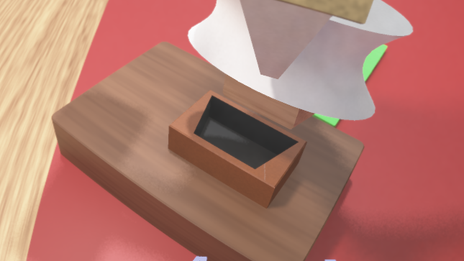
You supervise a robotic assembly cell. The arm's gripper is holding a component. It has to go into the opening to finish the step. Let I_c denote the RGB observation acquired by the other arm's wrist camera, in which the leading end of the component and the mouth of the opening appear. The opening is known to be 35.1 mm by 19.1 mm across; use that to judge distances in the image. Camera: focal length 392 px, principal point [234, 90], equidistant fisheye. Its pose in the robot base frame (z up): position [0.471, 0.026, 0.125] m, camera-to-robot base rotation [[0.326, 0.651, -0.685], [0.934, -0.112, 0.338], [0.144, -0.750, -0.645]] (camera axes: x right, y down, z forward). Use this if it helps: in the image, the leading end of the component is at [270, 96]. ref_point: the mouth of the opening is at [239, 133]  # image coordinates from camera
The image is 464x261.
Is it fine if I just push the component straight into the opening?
Not yet. Move the component 6.4 mm to the left and 2.4 mm away from the viewer. Then push it straight in.
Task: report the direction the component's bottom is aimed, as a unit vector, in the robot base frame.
[0.00, 0.00, -1.00]
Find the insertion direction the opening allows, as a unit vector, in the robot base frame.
[0.00, 0.00, -1.00]
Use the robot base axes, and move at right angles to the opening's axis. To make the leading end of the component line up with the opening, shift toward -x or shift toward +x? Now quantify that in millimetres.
-x, 5.3 mm
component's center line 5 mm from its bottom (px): [273, 83]
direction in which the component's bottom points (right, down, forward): [-0.14, 0.75, 0.64]
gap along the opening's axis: 20.3 mm
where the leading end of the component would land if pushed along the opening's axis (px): [257, 143]
